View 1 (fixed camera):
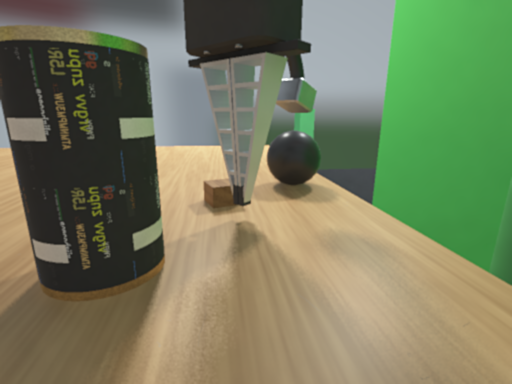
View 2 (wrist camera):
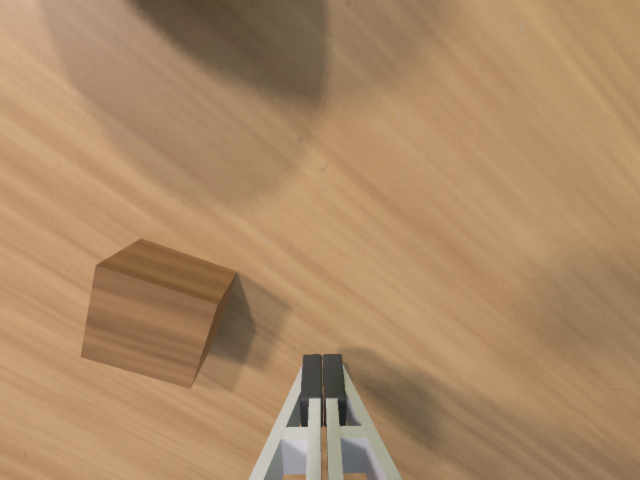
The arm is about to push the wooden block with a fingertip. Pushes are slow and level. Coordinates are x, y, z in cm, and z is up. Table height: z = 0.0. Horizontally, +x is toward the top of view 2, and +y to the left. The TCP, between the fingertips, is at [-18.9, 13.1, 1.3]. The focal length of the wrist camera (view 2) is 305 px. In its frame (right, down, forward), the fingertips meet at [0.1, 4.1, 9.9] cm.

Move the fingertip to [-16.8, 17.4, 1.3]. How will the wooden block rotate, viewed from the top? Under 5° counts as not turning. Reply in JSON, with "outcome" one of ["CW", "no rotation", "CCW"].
{"outcome": "CCW"}

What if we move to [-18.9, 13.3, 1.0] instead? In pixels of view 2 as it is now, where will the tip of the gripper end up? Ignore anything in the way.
[316, 359]

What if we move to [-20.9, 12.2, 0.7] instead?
[345, 397]

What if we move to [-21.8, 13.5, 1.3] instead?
[312, 431]

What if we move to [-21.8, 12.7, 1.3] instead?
[335, 431]

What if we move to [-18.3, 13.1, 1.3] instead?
[322, 351]
